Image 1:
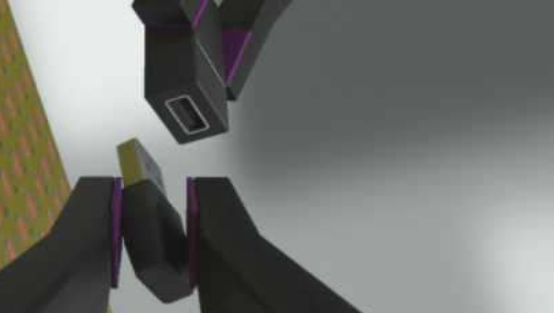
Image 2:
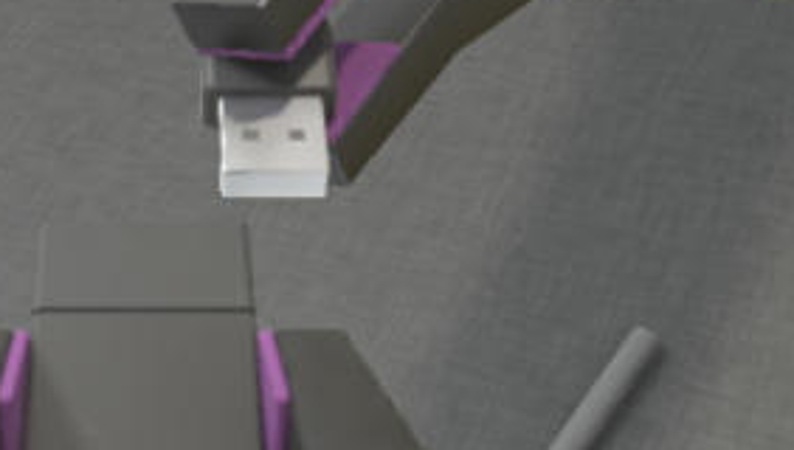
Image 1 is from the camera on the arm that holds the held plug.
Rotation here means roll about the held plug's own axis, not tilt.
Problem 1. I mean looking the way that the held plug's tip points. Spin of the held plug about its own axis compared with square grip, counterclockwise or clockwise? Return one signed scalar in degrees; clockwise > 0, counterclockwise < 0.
-25

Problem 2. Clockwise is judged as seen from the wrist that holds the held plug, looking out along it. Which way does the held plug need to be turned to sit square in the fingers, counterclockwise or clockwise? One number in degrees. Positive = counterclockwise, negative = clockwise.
-25

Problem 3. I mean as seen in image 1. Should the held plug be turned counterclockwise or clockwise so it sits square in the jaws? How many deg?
clockwise, 25°

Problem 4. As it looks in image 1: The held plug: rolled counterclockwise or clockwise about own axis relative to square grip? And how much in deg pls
counterclockwise, 25°
